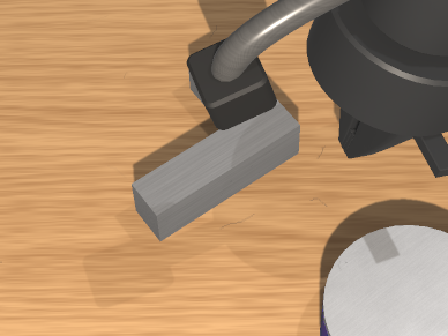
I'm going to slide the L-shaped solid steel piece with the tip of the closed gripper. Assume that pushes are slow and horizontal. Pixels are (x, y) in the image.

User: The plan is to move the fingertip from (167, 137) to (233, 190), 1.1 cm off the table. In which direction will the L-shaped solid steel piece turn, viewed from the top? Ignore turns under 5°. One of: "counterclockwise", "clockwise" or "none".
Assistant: counterclockwise
